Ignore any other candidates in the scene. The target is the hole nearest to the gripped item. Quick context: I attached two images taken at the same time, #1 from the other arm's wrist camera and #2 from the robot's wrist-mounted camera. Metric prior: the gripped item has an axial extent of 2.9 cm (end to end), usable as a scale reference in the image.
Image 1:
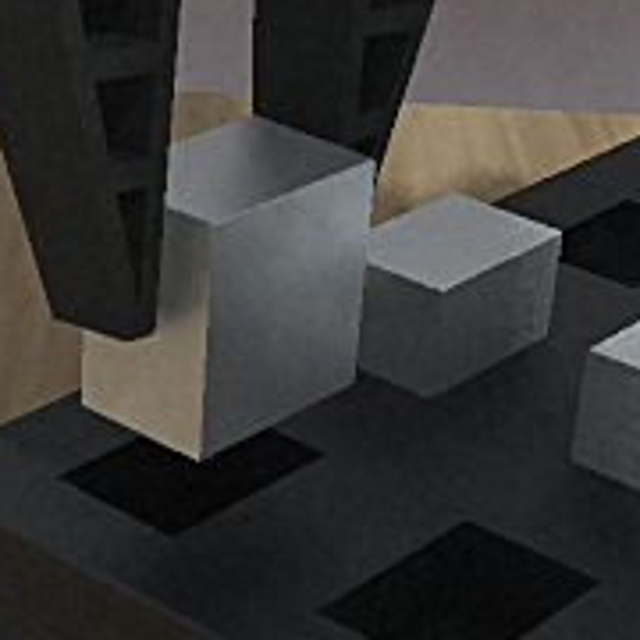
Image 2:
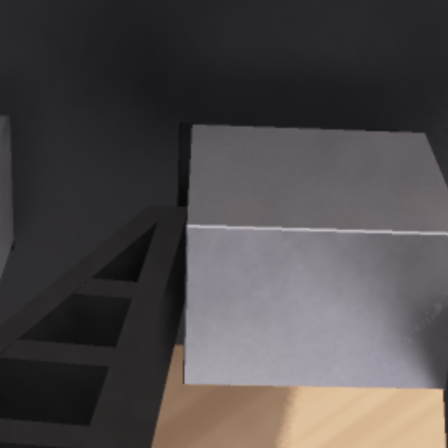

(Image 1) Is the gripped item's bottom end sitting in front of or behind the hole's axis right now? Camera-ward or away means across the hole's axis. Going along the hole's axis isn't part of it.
In front

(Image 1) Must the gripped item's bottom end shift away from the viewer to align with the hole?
Yes
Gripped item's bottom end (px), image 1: (220, 394)
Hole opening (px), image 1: (193, 465)
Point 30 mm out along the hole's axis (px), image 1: (205, 244)
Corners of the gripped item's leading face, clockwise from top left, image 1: (81, 405), (238, 333), (353, 384), (199, 463)
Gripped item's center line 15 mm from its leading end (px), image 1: (227, 281)
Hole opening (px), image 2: (286, 193)
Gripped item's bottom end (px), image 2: (304, 198)
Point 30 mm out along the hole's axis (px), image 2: (298, 298)
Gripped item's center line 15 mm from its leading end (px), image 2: (312, 250)
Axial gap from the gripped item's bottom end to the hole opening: 12.4 mm
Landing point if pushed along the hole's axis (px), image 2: (298, 160)
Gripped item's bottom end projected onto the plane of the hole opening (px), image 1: (214, 483)

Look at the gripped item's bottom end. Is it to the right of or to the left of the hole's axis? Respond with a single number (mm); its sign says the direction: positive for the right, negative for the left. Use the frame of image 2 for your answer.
2.3

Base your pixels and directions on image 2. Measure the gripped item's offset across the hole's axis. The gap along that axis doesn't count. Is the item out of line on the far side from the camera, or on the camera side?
On the camera side, 4.5 mm.

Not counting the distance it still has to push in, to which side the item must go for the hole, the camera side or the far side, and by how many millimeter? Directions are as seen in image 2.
To the far side, 4.5 mm.
